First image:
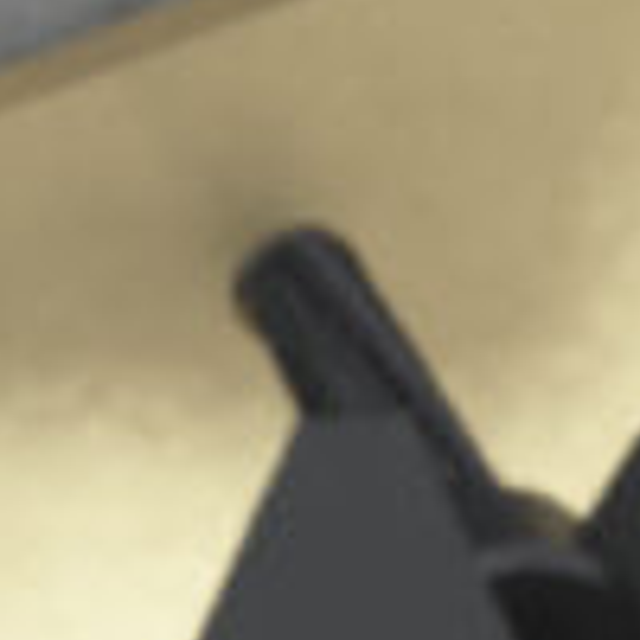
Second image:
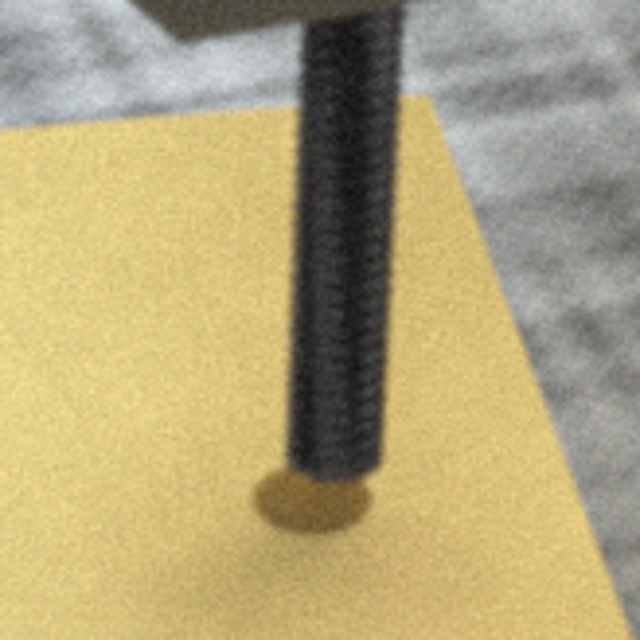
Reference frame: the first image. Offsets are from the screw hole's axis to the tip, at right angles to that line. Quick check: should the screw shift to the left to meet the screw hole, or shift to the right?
It should shift to the right.
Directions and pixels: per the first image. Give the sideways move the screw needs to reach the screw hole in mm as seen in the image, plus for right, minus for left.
+0.7 mm
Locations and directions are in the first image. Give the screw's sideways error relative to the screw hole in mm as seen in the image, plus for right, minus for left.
-0.7 mm
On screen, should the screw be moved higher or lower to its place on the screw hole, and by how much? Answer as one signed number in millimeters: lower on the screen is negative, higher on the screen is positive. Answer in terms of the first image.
-1.1 mm
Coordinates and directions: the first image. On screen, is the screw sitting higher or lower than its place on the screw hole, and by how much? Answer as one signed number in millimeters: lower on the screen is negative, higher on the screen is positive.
+1.1 mm
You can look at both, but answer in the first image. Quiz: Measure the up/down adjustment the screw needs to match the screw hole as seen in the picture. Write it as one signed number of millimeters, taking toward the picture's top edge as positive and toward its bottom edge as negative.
-1.1 mm
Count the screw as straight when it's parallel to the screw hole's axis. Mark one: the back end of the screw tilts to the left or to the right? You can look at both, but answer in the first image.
left
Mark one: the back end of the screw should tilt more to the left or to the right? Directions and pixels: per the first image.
right
